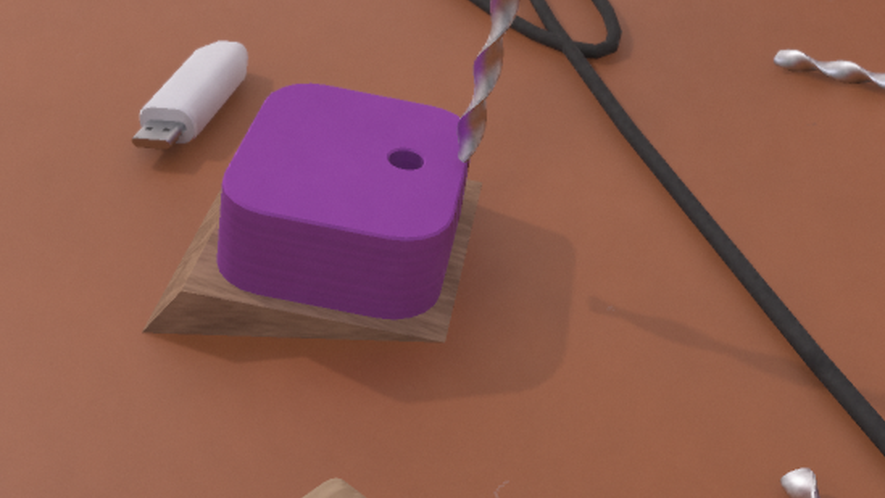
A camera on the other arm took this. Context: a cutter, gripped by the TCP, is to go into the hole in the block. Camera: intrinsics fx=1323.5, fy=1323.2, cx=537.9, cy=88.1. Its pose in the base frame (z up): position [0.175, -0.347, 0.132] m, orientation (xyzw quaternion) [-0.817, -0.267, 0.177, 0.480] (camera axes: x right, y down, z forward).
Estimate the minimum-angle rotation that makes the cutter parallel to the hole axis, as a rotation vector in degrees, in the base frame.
[4, -3, 0]
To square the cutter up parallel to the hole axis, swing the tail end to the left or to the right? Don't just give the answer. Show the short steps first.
Leading end at [463, 155]
20 mm back along its center line: [492, 49]
If it were straight, that would be at [482, 49]
The difference has a component of 10.1 px to the right
At about 6.33 px/mm, that's 10.1 / 6.33 = 1.6 mm
Its tail end leans asin(1.6 / 20) = 5° that way, so its leading end points to the left
Answer: Left
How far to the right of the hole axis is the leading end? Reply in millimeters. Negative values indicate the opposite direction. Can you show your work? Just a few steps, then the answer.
Leading end at [463, 155], hole at [406, 158]
Gap along the axis ≈ 2.8 mm
Pushed straight in, it lands at [461, 169]
Its miss has a component of 56.0 px to the right
Scale that way ≈ 6.04 px/mm
Offset = 56.0 / 6.04 = 9.3 mm
Answer: 9.3
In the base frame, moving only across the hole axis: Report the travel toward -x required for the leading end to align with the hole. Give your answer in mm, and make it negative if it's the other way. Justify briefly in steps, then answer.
Move to the right ≈ -9.3 mm, along [0.79, 0.58, -0.20]
Move further from the camera ≈ 0.5 mm, along [-0.59, 0.81, 0.01]
x: -9.3 × 0.79 + 0.5 × -0.59 = -7.6 mm
Answer: 7.6
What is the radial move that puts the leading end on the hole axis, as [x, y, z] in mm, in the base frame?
[-7.6, -5.0, 1.9]
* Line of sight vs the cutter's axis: 60°
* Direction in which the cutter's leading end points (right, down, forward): [-0.25, 0.86, 0.45]
